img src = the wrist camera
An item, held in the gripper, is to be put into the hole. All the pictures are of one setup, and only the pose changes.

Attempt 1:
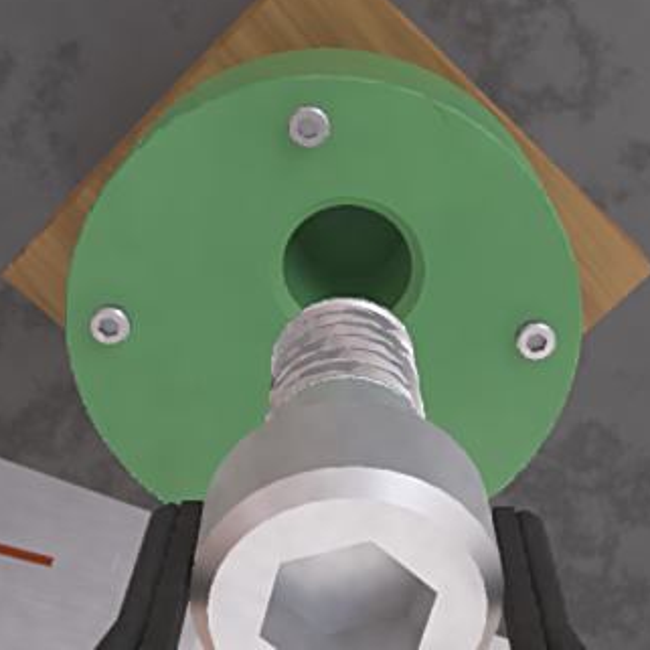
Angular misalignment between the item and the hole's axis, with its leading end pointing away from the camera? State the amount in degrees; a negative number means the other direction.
-5

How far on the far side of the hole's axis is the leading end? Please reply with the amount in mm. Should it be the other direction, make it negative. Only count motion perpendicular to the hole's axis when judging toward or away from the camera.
3

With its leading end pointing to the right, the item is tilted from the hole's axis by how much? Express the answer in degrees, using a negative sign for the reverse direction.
-2

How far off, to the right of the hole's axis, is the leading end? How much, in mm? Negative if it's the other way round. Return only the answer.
0

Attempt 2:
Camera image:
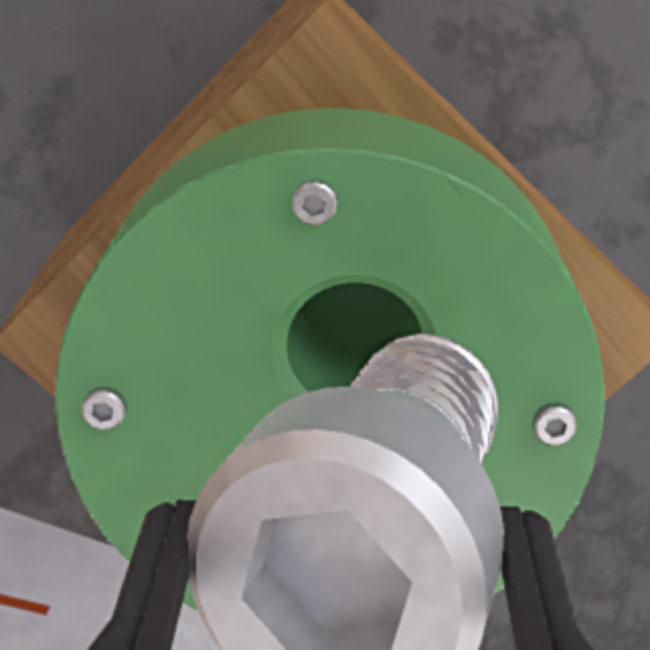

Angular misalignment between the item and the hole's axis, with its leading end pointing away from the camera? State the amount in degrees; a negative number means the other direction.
7

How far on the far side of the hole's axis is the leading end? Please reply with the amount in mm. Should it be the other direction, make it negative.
1

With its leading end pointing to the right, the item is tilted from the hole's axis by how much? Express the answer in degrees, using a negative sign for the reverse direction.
15

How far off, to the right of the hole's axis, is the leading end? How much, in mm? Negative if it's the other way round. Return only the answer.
10

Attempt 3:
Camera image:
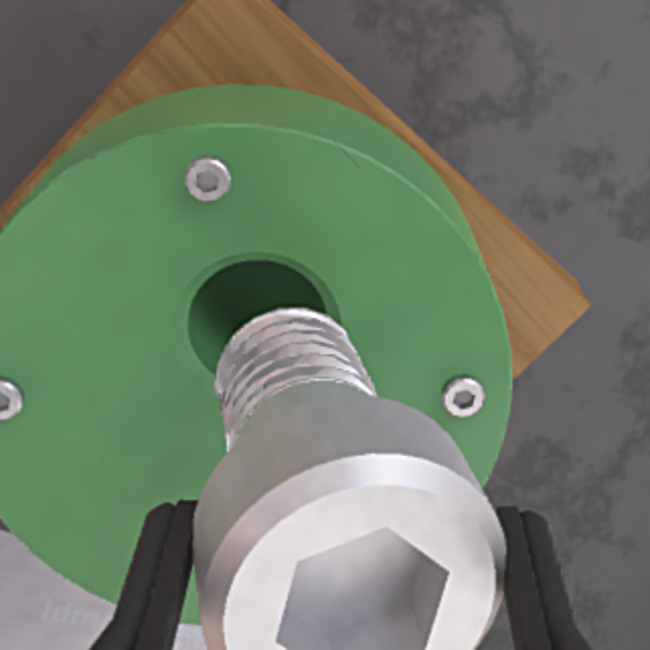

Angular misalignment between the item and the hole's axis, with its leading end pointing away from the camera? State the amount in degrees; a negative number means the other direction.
0

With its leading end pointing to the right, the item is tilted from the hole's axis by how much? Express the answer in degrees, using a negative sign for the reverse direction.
-10

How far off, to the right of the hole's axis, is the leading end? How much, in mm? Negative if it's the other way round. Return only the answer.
5

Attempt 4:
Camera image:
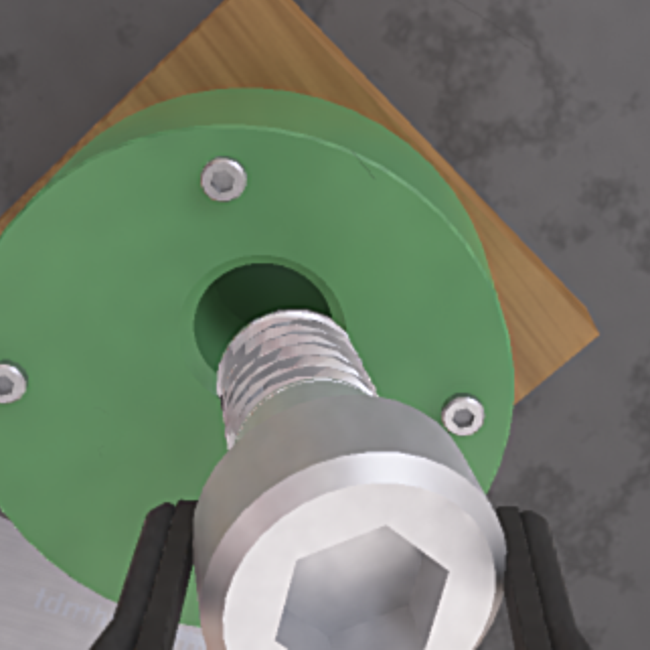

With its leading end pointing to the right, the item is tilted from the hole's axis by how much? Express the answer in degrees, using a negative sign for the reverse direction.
-13

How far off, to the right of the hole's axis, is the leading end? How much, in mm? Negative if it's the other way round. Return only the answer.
5

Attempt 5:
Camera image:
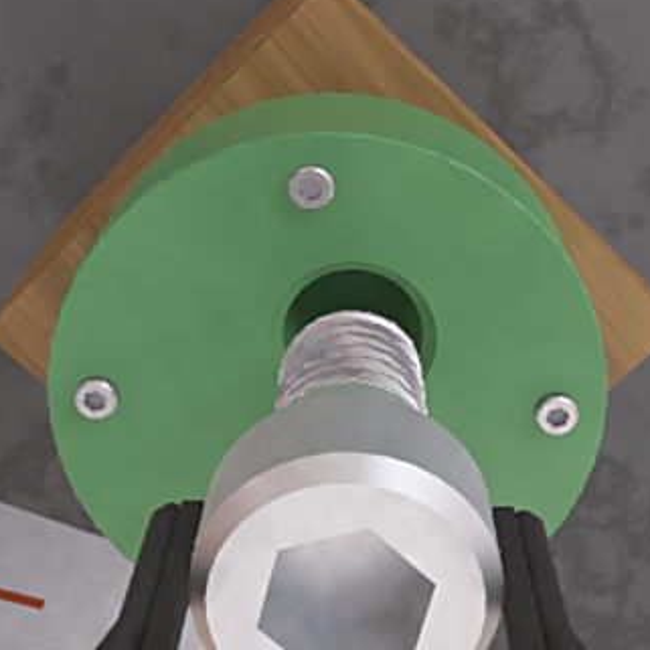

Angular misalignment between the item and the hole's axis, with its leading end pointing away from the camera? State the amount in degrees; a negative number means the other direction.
0

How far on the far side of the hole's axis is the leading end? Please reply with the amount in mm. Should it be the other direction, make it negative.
0

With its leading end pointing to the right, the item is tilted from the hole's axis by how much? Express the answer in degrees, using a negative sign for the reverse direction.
0

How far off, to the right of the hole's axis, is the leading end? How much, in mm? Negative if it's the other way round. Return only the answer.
0

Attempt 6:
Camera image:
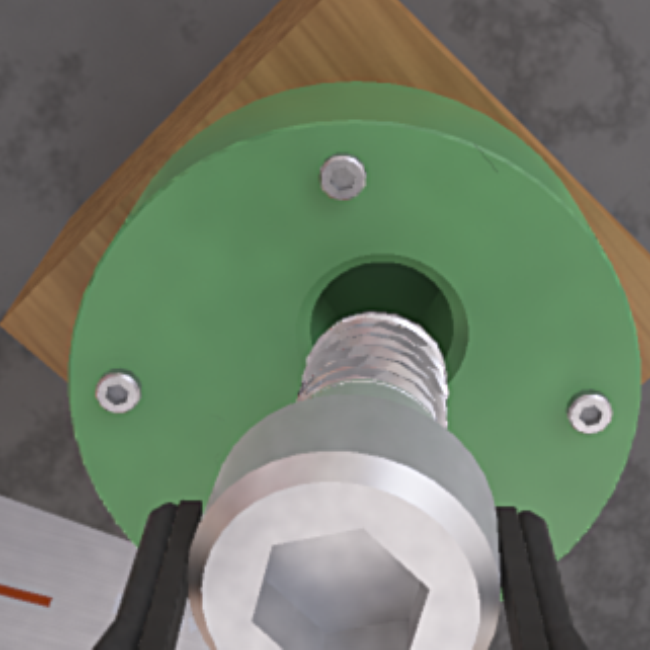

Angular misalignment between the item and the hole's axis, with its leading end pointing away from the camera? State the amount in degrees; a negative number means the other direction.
0

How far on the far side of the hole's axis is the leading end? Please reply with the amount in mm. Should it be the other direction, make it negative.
3

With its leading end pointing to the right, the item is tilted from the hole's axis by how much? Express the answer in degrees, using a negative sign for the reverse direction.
5

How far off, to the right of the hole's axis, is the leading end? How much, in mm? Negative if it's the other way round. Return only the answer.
-1

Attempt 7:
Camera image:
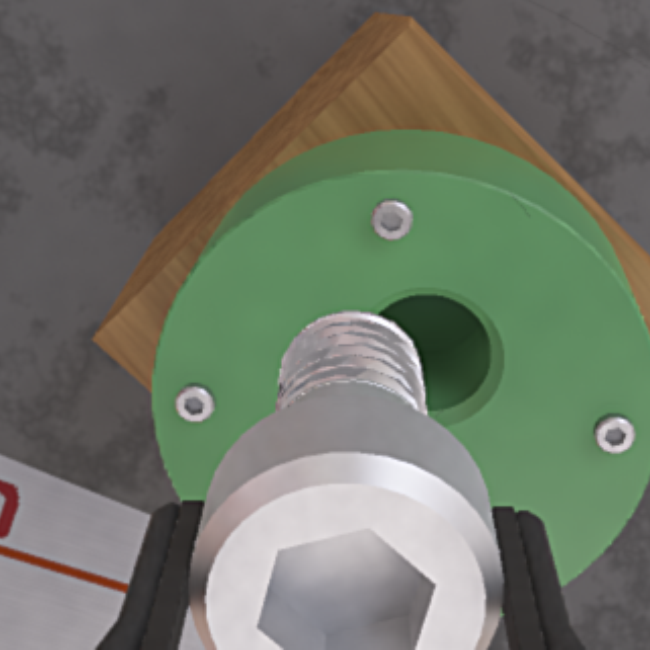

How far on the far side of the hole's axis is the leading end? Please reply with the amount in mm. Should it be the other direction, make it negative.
-9

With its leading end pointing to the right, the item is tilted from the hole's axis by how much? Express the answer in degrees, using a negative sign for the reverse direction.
-4

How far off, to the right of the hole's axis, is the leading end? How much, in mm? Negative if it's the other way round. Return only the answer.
-11

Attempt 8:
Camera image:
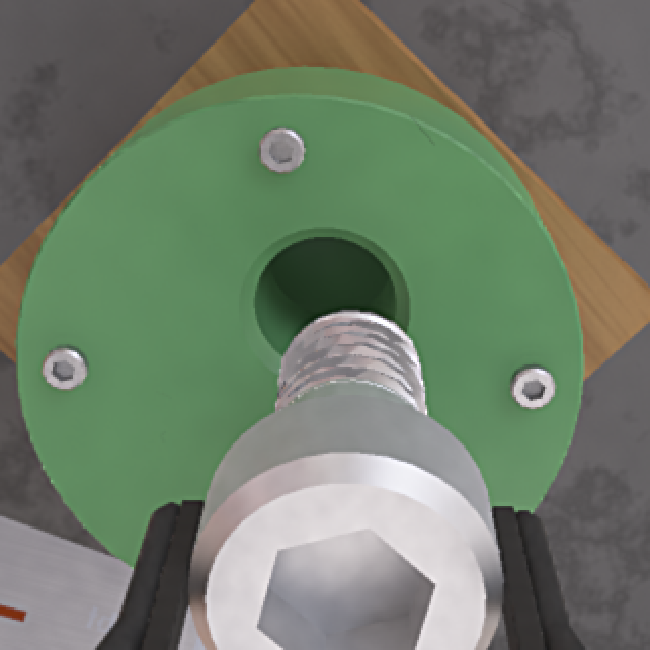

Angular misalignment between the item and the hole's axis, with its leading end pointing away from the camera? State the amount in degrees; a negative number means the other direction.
-3

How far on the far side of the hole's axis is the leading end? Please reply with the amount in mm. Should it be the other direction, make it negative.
5

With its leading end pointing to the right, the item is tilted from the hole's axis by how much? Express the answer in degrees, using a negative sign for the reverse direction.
-1

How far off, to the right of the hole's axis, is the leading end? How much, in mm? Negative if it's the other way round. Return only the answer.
5
